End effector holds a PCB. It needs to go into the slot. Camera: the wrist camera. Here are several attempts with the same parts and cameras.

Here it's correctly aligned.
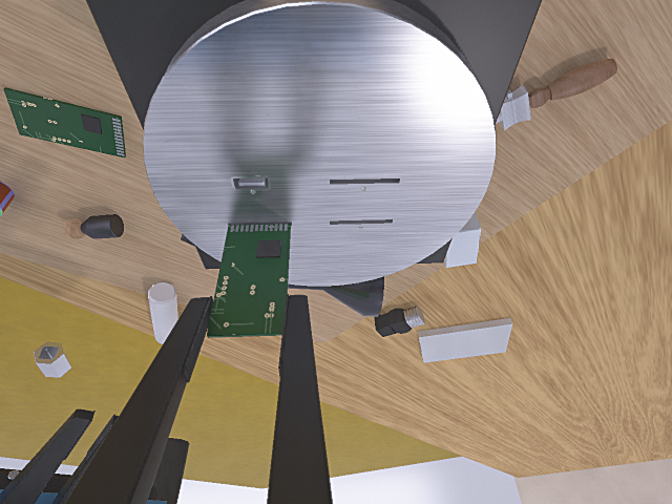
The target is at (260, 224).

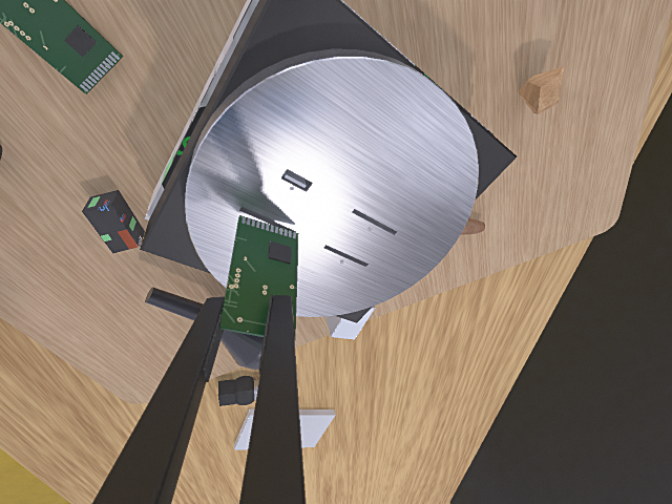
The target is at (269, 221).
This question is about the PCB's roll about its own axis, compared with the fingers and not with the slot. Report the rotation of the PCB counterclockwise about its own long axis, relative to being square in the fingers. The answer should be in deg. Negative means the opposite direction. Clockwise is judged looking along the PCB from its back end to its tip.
-26.9

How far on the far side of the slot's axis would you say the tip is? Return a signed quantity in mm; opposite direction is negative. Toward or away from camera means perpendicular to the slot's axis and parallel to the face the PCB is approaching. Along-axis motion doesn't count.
-0.1

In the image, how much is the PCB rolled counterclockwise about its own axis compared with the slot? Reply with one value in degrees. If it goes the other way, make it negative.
10.4

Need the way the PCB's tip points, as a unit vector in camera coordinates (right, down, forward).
[-0.04, -0.78, 0.63]

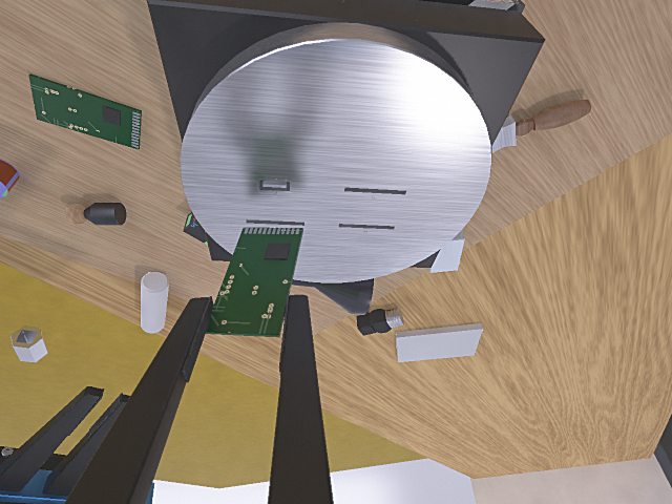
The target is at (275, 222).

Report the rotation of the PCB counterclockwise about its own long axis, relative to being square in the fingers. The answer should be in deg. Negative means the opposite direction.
5.1

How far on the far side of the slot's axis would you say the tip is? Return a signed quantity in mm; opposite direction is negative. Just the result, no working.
-8.6

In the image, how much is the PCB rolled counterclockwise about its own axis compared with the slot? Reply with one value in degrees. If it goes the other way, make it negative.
10.8

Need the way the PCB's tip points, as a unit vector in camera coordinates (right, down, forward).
[0.10, -0.74, 0.66]

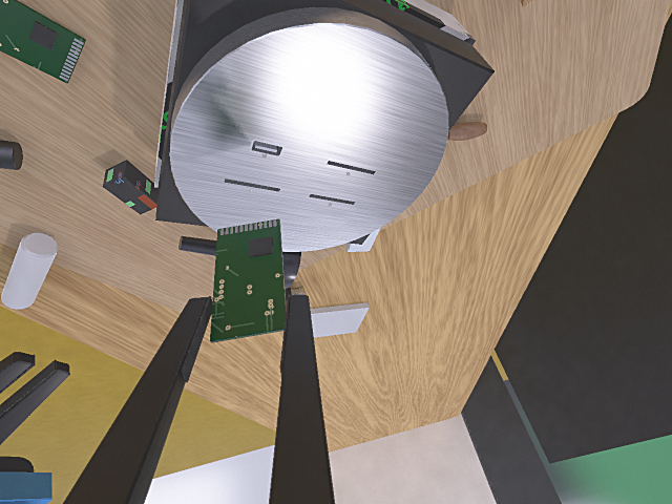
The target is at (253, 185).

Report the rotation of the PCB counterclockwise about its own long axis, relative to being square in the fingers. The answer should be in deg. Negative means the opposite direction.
5.7

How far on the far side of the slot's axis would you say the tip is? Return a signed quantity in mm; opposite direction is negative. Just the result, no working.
-5.0

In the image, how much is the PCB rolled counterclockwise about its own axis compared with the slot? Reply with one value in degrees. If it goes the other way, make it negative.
30.5

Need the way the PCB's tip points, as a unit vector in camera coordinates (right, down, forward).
[-0.14, -0.78, 0.61]

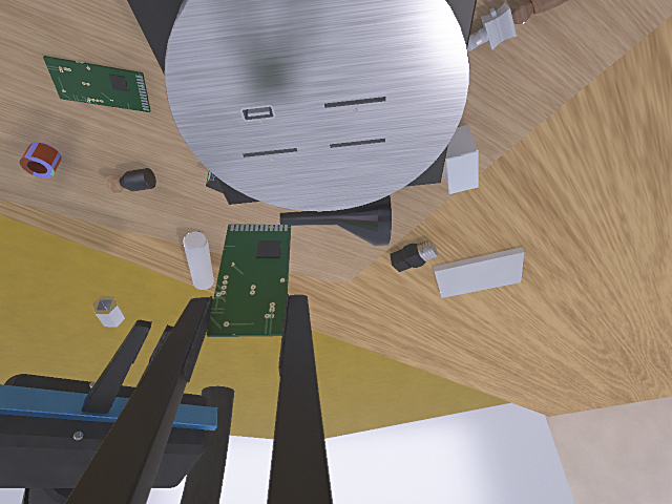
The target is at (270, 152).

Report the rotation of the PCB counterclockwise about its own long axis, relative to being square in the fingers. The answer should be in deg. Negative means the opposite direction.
-2.0

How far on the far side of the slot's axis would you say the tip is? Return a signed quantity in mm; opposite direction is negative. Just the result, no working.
0.6

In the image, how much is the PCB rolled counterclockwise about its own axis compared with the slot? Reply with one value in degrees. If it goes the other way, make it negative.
-7.9

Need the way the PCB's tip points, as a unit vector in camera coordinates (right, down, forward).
[-0.04, -0.78, 0.63]

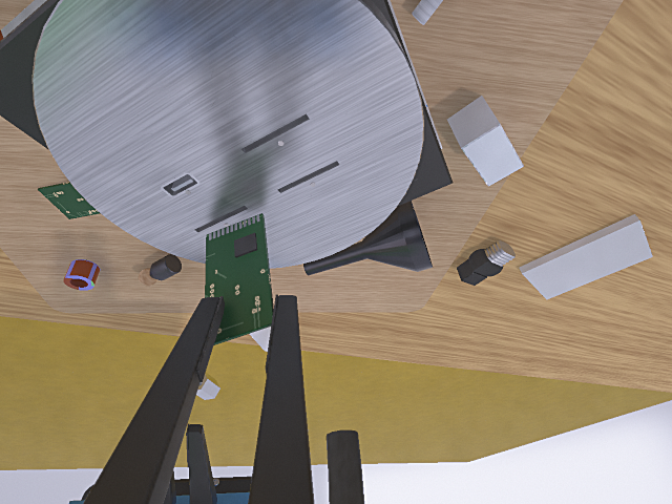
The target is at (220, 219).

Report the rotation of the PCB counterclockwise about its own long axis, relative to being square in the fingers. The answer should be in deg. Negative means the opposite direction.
18.8

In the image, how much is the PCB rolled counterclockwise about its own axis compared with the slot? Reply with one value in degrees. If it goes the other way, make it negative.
-9.0

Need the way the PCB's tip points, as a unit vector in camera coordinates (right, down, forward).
[-0.19, -0.78, 0.59]

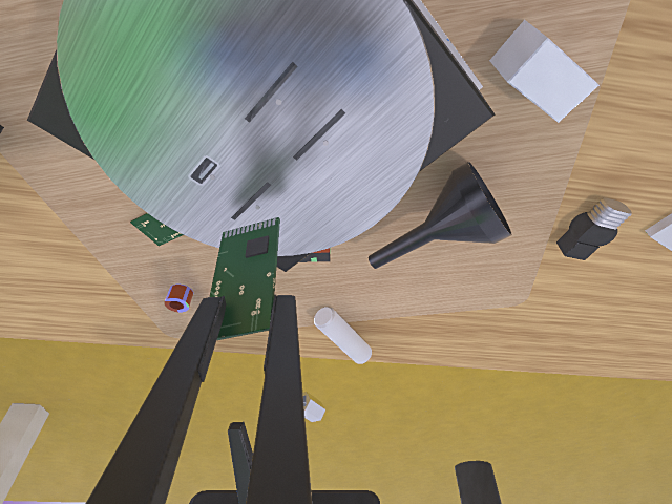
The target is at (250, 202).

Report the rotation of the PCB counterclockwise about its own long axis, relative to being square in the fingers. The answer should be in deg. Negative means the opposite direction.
18.7

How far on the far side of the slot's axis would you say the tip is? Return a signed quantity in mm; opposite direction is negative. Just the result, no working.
4.8

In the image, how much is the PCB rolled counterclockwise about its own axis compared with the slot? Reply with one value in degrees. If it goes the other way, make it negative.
-27.1

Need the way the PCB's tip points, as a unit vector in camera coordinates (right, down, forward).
[-0.04, -0.78, 0.63]

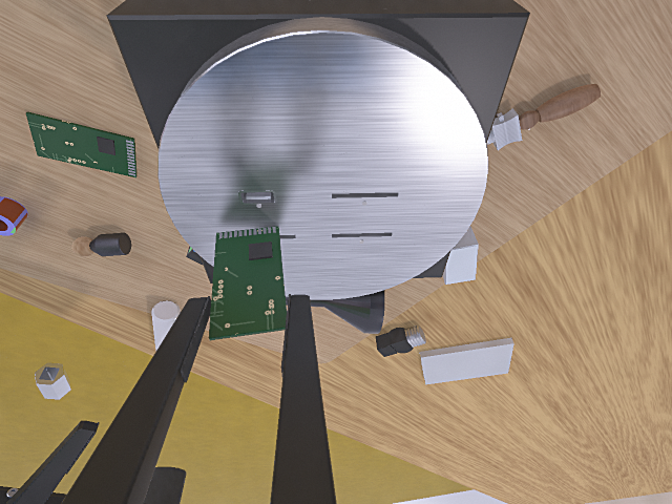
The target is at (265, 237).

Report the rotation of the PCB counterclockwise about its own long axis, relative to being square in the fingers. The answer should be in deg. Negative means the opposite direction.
0.0

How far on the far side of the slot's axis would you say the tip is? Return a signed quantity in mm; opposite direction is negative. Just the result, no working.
-4.4

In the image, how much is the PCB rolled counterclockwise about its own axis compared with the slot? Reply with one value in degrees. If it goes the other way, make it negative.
0.0

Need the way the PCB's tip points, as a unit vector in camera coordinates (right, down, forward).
[-0.17, -0.72, 0.67]
